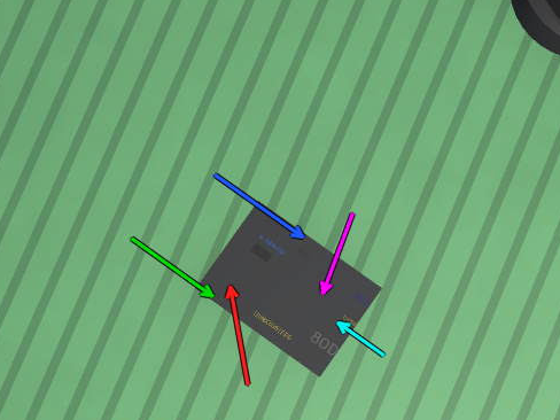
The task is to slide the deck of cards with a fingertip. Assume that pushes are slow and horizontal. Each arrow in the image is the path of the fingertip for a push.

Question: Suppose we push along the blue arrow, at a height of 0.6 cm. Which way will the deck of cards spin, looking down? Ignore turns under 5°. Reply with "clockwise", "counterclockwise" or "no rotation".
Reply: clockwise
